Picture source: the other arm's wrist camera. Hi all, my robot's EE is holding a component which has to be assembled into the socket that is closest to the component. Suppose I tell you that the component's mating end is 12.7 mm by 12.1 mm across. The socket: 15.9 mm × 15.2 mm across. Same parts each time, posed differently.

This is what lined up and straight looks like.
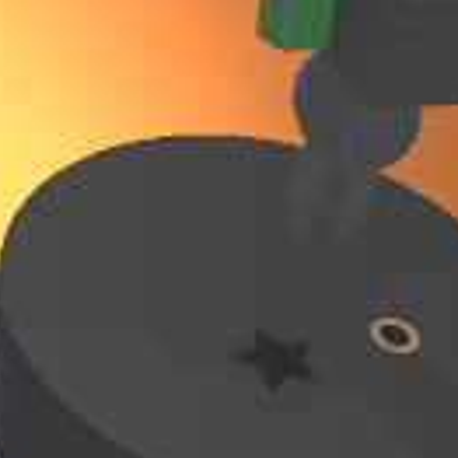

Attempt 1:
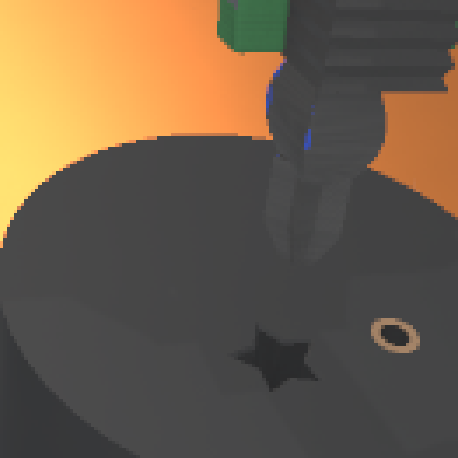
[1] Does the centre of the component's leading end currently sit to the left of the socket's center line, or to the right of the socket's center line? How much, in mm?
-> Left, 2 mm
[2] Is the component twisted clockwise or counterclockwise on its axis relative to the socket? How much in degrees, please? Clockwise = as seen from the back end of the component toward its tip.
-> Clockwise, 6°
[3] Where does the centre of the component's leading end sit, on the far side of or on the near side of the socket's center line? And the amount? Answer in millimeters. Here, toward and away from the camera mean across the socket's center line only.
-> Near side, 2 mm
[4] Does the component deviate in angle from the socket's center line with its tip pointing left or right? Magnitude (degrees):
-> Right, 5°
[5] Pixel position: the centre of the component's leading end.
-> (297, 257)
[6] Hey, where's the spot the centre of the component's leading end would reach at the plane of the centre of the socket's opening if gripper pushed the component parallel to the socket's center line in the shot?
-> (266, 362)
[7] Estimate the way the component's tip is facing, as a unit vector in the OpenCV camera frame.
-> [-0.17, 0.85, 0.49]

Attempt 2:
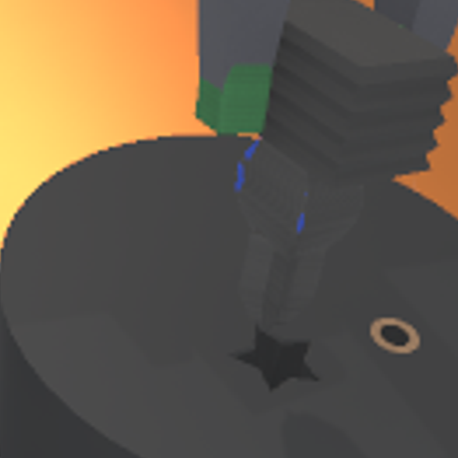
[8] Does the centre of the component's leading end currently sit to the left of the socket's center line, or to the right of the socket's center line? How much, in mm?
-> Left, 4 mm
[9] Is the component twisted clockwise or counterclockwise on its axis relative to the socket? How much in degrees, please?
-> Counterclockwise, 10°
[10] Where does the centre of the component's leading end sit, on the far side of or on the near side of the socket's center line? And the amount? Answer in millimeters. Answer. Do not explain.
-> Near side, 4 mm
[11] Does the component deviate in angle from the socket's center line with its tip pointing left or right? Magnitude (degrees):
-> Right, 2°
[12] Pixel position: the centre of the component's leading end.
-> (267, 320)
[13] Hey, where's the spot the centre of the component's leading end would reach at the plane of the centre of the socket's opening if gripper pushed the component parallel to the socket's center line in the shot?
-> (254, 367)
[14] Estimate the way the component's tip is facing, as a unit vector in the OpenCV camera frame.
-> [-0.21, 0.84, 0.51]

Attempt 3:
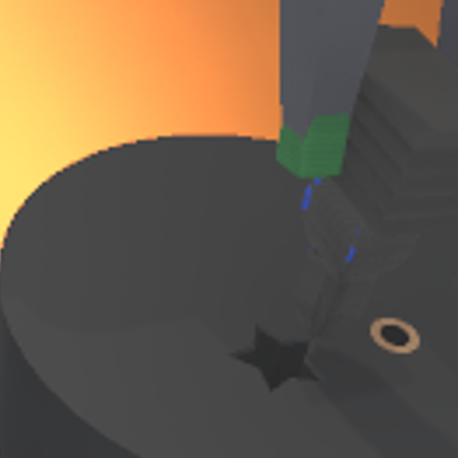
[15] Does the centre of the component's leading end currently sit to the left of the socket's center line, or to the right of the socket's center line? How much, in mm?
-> Right, 5 mm
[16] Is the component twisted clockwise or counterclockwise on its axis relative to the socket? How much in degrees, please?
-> 0°
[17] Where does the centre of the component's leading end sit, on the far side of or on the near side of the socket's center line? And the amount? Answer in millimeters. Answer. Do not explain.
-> Far side, 7 mm
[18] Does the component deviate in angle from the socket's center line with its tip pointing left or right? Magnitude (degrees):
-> Left, 3°
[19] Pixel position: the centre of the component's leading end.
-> (315, 329)
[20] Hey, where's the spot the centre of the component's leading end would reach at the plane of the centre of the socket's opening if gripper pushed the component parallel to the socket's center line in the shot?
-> (311, 342)
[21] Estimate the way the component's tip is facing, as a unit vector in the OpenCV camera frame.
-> [-0.29, 0.76, 0.59]
